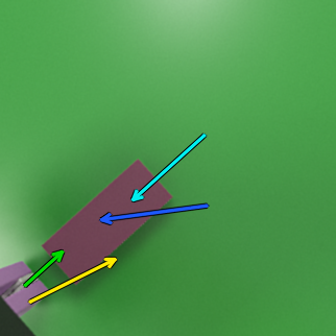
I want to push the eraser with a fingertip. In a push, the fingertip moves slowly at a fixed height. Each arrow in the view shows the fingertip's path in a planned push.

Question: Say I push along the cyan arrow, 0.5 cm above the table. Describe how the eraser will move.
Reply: It slides along with almost no turn.
